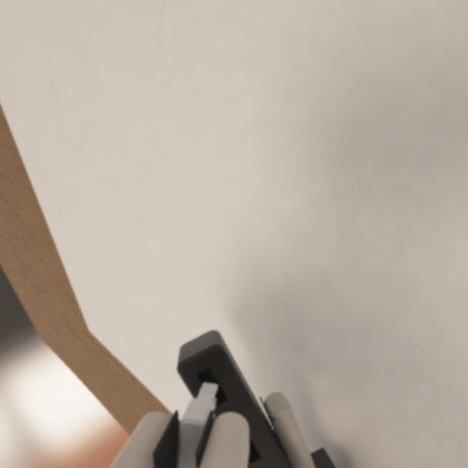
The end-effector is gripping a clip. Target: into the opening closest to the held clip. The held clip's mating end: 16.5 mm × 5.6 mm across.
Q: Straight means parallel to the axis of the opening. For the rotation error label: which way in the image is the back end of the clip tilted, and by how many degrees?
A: Left, 12°
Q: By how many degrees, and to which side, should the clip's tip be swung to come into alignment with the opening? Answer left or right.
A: 12 degrees, left
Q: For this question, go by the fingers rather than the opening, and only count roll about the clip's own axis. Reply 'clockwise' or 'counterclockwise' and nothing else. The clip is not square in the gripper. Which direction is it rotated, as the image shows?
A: clockwise
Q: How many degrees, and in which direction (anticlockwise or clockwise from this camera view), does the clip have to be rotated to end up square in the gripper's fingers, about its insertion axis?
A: 8°, anticlockwise
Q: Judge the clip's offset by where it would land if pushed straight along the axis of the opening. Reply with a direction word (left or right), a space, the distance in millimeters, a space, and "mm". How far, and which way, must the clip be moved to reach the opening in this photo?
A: right 1.9 mm
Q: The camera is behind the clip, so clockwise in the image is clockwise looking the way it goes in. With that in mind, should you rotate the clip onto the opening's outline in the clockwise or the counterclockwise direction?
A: Rotate it in the counterclockwise direction.
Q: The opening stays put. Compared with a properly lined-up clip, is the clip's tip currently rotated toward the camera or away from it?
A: The tip is rotated 3° toward the camera.
